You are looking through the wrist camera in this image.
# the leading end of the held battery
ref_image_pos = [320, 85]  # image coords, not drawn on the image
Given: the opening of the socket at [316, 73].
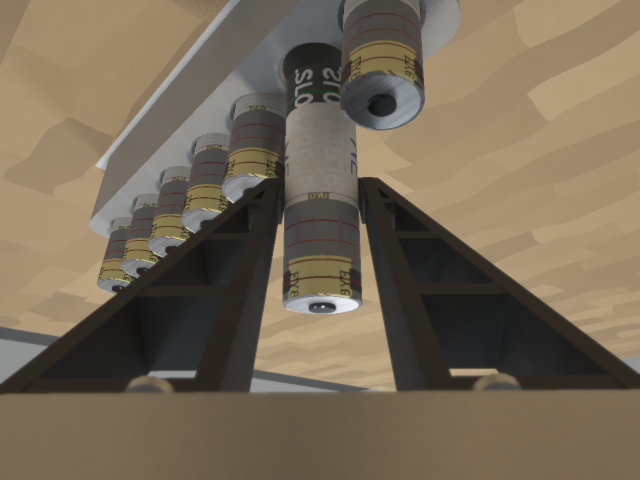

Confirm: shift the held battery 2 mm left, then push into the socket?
No. Swing the held battery's rear end 4° left and 7° closer to the camera, pivoting on its tip. Then make that move, and guide it straight in.
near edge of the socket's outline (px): [318, 45]
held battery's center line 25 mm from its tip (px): [321, 155]
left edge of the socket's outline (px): [282, 70]
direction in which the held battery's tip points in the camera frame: [-0.01, -0.93, 0.36]
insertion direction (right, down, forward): [0.05, -0.88, 0.48]
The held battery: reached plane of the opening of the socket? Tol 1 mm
no
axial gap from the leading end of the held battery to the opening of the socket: 5 mm
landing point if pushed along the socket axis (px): [321, 73]
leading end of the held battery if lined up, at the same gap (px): [315, 84]
